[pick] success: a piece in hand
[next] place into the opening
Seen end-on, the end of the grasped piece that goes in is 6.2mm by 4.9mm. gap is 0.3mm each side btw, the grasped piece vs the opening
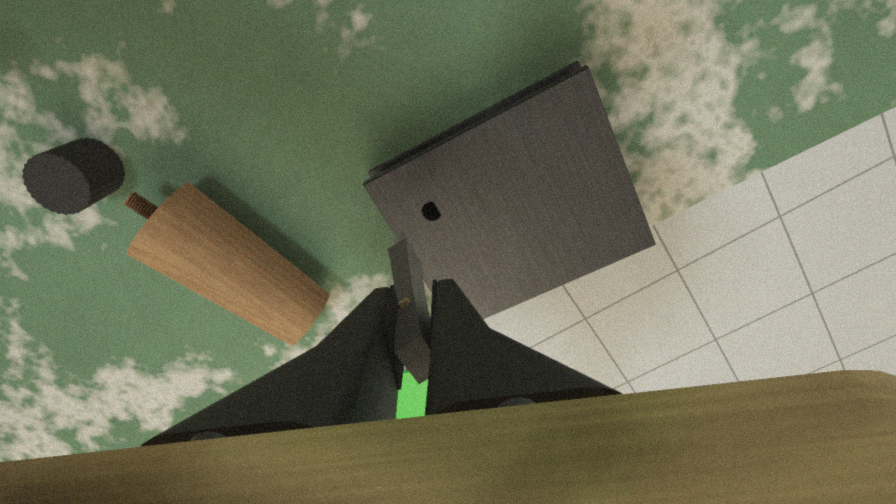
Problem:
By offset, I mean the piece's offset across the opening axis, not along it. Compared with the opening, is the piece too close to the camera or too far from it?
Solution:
Too far
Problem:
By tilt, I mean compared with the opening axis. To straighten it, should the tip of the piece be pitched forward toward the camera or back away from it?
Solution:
The tip should be pitched forward toward the camera.
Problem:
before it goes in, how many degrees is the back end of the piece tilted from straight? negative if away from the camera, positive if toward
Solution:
+5.0°
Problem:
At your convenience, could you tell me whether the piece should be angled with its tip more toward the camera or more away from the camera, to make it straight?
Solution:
Toward
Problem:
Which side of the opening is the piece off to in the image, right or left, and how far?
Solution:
Left, 8 mm
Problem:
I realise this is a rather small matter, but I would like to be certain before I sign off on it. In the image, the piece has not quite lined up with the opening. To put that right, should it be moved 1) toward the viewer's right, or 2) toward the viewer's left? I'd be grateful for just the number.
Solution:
1
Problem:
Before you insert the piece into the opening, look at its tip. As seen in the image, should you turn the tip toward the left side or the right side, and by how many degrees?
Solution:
The right side, 7.0 degrees
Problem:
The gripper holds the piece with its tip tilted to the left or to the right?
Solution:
The tip is tilted to the left.
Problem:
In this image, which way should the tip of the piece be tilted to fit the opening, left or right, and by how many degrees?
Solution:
Right, 7.0 degrees
